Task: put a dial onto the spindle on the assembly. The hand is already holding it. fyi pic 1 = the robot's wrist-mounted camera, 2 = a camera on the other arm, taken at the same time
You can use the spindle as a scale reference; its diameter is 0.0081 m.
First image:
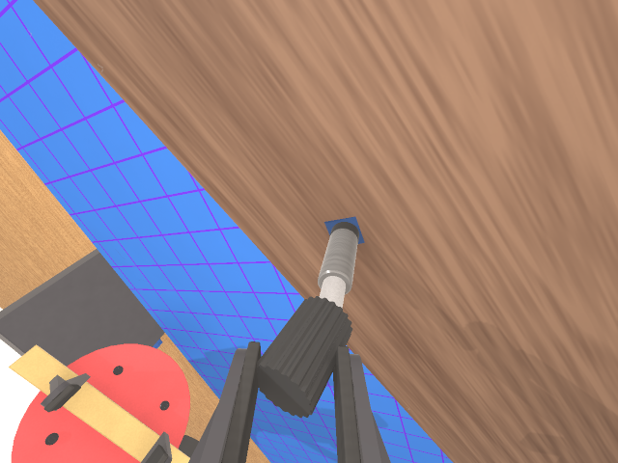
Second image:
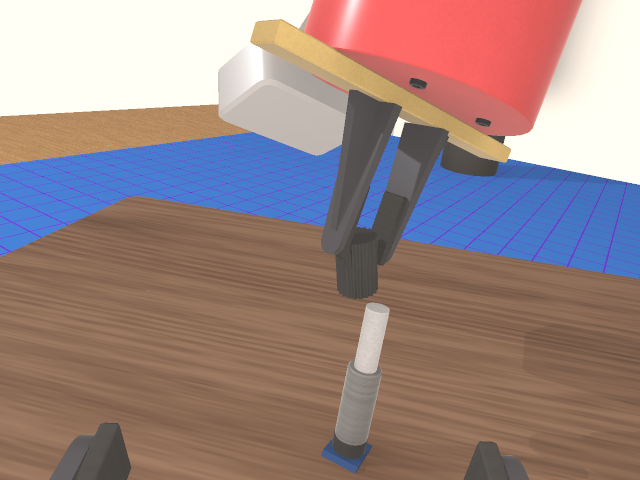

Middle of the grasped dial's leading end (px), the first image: [325, 318]
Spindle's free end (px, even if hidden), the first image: [322, 340]
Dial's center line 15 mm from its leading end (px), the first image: [295, 367]
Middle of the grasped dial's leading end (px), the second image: [357, 288]
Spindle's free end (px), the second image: [377, 307]
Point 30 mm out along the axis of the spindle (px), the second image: [395, 222]
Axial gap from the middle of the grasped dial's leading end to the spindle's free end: 2 mm
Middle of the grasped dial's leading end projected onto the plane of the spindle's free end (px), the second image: [356, 293]
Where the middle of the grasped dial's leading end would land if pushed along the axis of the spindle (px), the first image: [327, 312]

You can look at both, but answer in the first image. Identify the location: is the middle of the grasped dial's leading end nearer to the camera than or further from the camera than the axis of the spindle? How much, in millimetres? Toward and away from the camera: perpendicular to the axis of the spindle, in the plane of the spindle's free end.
12 mm nearer

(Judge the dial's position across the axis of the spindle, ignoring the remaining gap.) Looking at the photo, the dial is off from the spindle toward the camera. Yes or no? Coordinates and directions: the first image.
Yes

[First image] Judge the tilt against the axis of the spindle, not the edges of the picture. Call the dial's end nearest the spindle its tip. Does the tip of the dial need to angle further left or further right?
Further left

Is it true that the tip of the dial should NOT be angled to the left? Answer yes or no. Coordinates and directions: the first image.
no

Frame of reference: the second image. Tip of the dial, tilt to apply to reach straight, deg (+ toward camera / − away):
11.6°

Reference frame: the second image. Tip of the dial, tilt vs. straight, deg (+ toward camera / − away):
-11.6°
